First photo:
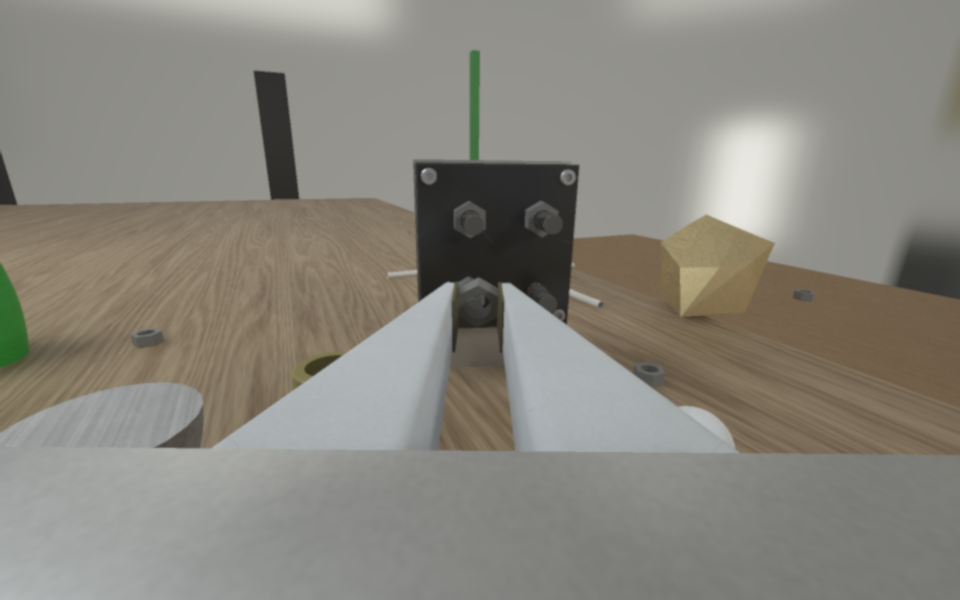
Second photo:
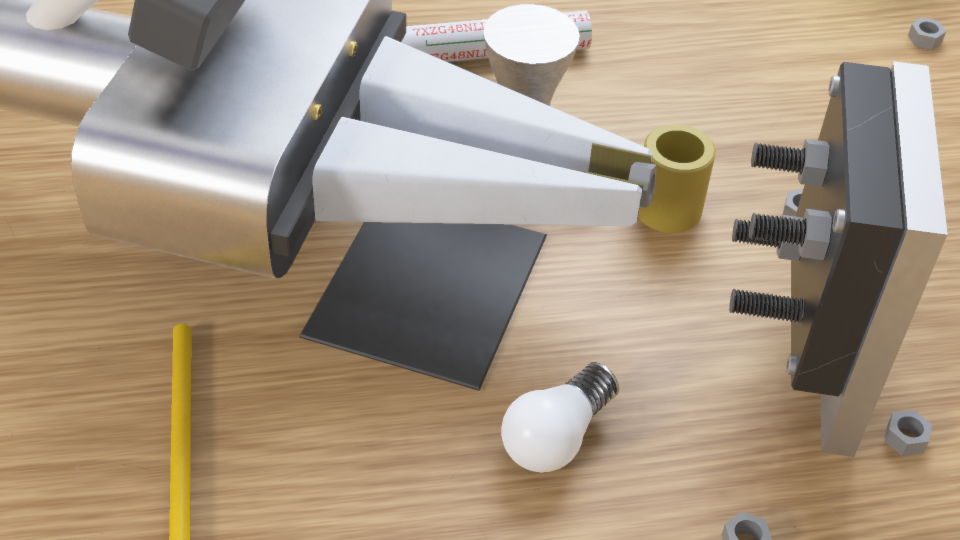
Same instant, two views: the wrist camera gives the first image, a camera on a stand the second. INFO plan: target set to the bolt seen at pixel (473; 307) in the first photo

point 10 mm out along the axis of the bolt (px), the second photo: (703, 226)
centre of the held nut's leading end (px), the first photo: (478, 297)
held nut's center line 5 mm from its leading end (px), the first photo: (477, 304)

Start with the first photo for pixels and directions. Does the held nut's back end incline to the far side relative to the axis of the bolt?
yes

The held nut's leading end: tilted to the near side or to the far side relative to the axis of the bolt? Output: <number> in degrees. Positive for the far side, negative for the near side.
-4
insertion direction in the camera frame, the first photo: [-0.12, -0.30, 0.95]
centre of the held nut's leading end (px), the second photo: (652, 186)

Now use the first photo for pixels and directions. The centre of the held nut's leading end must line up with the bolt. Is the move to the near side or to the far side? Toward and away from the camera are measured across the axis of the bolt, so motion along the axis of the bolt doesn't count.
far side

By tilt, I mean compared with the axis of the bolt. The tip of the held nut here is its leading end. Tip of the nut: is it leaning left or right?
Right.

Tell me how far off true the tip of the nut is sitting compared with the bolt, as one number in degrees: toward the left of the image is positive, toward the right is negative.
-11°
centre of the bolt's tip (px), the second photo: (733, 230)
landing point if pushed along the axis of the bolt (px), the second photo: (741, 198)
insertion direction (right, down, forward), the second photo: [0.99, 0.14, -0.07]
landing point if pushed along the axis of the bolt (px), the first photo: (470, 276)

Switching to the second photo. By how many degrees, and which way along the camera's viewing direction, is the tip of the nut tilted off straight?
12° toward the camera

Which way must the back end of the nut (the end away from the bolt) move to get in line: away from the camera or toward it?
Toward it
